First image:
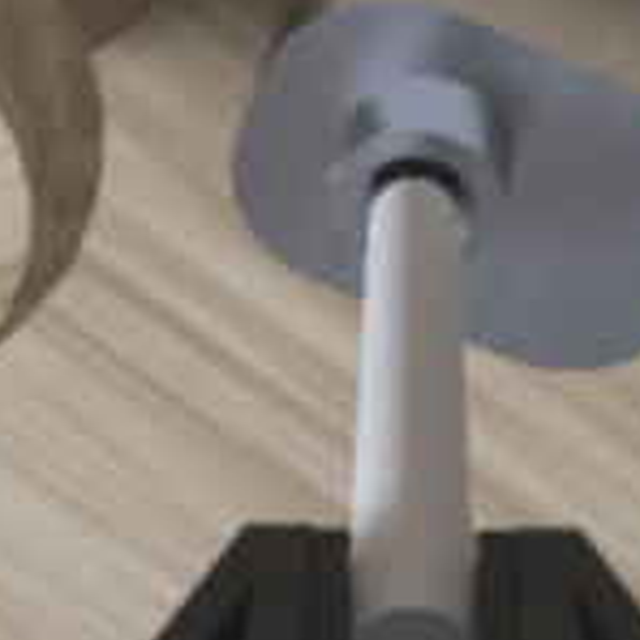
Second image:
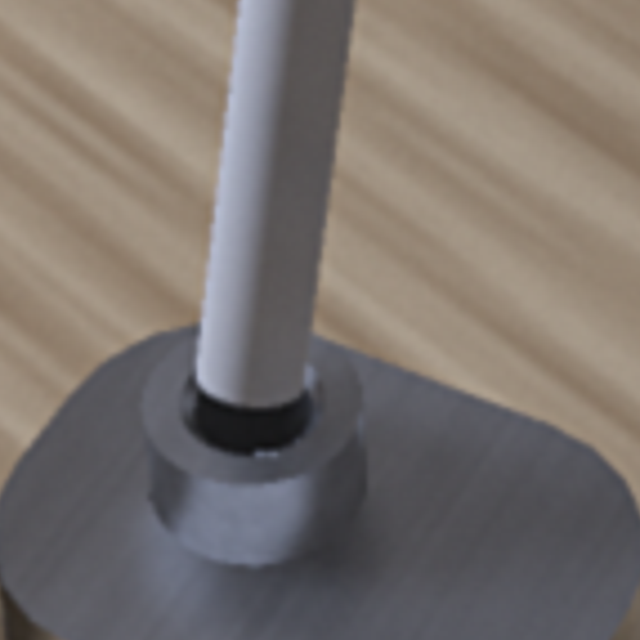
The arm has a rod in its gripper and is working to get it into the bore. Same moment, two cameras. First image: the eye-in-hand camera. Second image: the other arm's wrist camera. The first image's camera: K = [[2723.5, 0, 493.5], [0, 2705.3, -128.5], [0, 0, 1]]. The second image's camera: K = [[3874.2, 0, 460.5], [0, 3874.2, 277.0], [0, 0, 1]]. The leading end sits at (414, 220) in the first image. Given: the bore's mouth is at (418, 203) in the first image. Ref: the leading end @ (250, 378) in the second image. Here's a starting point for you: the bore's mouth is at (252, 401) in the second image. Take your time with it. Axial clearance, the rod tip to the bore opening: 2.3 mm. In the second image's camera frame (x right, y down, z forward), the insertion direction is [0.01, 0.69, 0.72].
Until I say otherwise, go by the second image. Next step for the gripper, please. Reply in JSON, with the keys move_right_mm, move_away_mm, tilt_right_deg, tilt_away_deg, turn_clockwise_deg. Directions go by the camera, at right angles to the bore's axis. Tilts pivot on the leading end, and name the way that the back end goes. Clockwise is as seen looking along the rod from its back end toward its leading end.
{"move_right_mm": 0.0, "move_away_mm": 0.0, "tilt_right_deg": -10, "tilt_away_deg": -16, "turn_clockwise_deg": 0}
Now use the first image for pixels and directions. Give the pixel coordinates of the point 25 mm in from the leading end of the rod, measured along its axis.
(413, 328)
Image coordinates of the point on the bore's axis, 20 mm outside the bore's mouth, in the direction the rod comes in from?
(384, 357)
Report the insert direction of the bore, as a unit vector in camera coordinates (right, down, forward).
[0.10, -0.47, 0.87]
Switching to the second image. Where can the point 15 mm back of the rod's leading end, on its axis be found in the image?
(276, 174)
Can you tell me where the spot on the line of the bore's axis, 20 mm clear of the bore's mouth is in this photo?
(235, 183)
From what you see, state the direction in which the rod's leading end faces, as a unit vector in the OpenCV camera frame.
[-0.13, 0.87, 0.48]
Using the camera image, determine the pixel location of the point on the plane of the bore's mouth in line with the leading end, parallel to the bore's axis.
(252, 402)
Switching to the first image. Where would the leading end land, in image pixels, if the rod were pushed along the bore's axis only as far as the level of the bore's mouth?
(417, 203)
